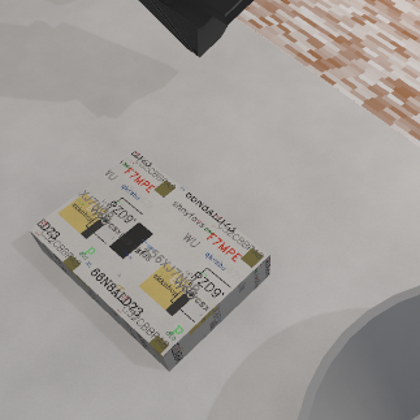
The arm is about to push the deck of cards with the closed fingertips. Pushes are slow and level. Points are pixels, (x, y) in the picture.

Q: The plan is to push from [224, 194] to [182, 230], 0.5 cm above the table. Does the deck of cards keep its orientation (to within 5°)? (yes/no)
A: yes
